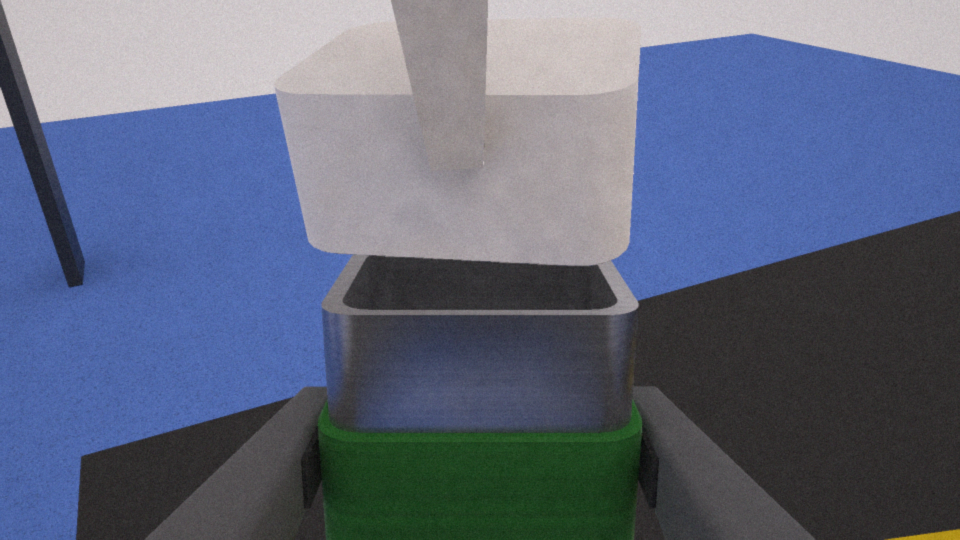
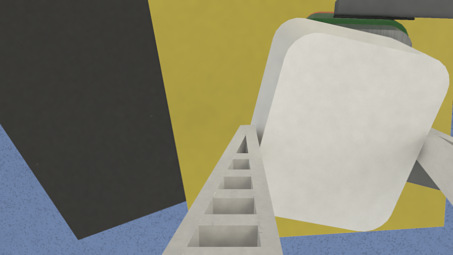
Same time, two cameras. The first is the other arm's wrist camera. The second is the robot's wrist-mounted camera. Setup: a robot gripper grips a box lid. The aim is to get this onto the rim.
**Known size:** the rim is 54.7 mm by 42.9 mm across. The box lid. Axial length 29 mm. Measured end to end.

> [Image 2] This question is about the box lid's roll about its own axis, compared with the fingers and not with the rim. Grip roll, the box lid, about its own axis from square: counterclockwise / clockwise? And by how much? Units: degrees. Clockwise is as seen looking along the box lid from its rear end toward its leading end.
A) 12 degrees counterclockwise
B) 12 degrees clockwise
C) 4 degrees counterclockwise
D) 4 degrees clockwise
B

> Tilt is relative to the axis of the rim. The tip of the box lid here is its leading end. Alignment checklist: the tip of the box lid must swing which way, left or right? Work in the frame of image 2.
right

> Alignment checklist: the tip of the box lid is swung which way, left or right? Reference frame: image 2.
left

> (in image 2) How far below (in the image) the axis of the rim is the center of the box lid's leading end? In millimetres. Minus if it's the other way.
0.0

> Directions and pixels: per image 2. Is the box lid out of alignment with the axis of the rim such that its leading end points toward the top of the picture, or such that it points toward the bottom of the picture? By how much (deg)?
4 degrees up

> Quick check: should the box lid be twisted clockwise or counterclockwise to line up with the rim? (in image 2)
counterclockwise

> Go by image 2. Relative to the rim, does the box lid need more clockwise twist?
No.
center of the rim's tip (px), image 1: [480, 276]
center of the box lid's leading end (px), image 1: [479, 198]
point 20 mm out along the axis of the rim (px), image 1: [480, 173]
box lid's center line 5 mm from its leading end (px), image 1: [478, 175]
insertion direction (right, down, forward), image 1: [0.00, 0.96, 0.29]
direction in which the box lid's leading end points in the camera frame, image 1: [0.06, 0.85, 0.53]
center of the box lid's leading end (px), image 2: [320, 108]
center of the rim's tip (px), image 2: [343, 100]
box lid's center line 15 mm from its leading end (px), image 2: [330, 124]
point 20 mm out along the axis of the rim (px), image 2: [344, 115]
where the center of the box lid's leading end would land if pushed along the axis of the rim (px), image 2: [322, 99]
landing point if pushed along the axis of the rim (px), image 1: [479, 264]

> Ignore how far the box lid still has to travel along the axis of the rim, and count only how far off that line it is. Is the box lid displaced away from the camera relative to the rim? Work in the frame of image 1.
Yes
